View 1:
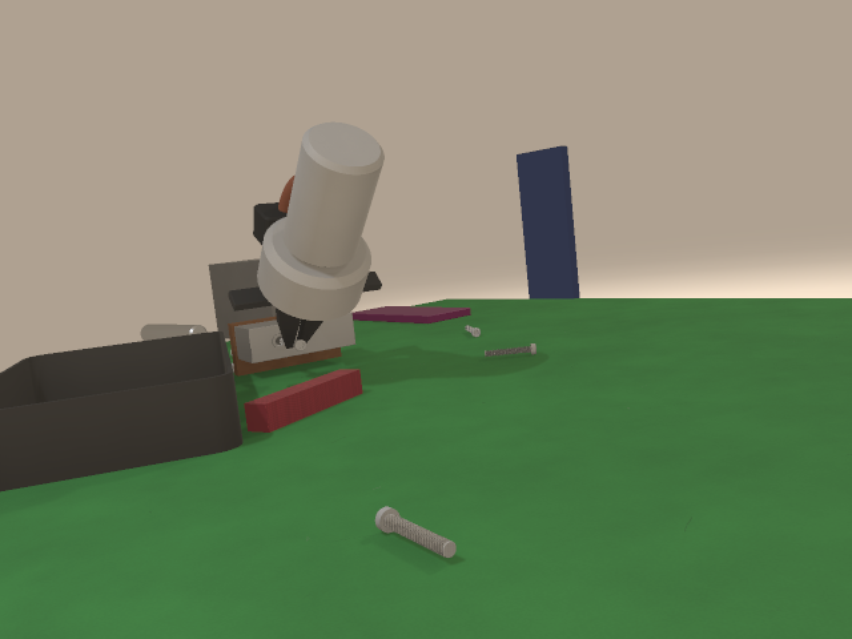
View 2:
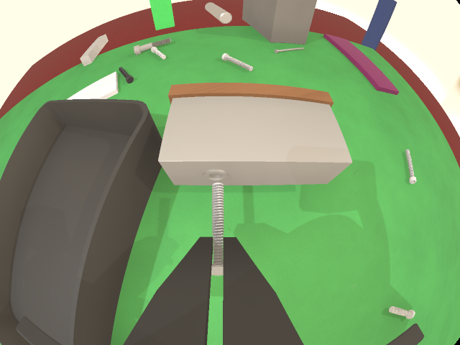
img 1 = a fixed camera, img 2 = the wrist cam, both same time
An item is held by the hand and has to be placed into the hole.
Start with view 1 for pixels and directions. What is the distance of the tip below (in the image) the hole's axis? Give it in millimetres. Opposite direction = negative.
-0.5
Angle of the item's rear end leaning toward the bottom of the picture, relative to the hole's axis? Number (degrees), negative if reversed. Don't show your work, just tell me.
0
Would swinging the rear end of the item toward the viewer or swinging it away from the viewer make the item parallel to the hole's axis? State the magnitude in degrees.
1° toward
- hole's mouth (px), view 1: (279, 341)
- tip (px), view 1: (282, 341)
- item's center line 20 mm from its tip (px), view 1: (292, 343)
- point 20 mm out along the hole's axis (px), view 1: (289, 343)
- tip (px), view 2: (217, 184)
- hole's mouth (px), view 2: (215, 177)
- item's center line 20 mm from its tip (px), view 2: (218, 233)
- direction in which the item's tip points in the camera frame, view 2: [-0.01, -0.90, 0.43]
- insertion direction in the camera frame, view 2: [0.00, -0.90, 0.44]
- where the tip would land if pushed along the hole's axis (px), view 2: (217, 176)
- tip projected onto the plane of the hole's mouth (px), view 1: (281, 340)
